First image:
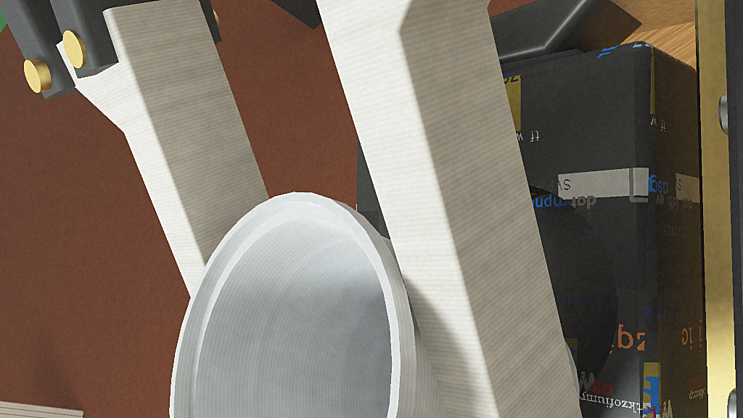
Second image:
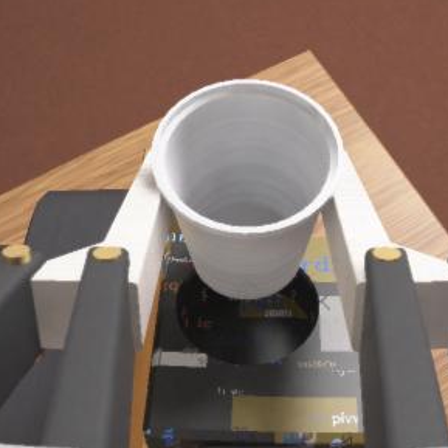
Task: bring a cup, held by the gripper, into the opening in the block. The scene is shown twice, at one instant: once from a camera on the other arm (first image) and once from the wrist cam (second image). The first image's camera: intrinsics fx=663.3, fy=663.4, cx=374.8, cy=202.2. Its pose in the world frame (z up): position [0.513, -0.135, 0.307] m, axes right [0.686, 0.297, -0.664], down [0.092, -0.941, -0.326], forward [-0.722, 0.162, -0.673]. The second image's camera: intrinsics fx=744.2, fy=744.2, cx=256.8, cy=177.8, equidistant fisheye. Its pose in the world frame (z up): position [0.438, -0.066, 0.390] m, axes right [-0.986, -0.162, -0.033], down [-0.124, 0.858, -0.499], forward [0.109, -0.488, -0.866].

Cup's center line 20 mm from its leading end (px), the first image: [397, 383]
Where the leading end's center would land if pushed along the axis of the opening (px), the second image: [246, 261]
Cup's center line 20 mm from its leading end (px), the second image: [247, 205]
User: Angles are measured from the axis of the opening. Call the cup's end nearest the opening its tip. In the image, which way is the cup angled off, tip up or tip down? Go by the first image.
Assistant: Tip down
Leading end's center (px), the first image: [492, 390]
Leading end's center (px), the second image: [246, 249]
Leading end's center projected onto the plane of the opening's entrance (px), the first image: [511, 386]
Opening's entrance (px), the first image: [508, 298]
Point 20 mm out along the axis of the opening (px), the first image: [418, 303]
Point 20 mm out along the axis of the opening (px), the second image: [247, 250]
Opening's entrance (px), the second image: [247, 303]
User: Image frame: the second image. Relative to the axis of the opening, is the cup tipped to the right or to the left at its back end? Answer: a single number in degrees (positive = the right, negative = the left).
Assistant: 0
